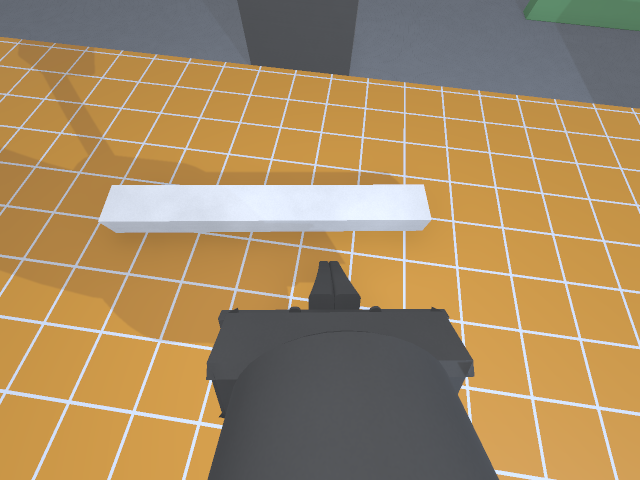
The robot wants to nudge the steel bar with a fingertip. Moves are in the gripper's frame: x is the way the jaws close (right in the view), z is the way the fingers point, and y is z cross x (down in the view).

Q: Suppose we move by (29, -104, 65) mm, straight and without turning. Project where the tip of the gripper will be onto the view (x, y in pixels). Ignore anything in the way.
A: (373, 73)

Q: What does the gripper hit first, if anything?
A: Nothing
